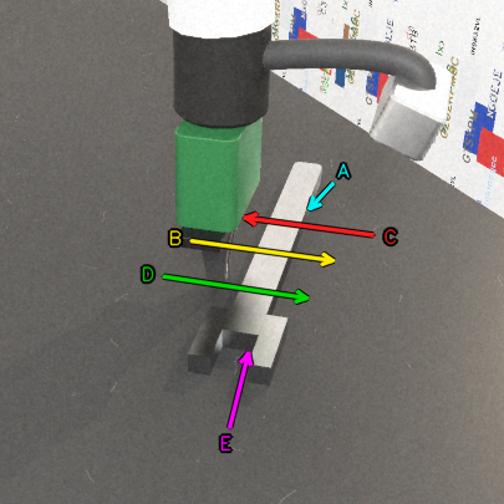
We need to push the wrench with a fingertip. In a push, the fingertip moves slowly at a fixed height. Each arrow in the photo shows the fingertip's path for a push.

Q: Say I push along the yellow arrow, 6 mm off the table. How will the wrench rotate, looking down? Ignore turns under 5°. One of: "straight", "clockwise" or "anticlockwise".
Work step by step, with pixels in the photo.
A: The push goes from [191, 241] to [332, 260].
In the photo, it goes mostly right.
The center of mass is at [271, 263].
The push's line passes above the center of mass.
Pushing right, above the center of mass, turns it clockwise.
Answer: clockwise
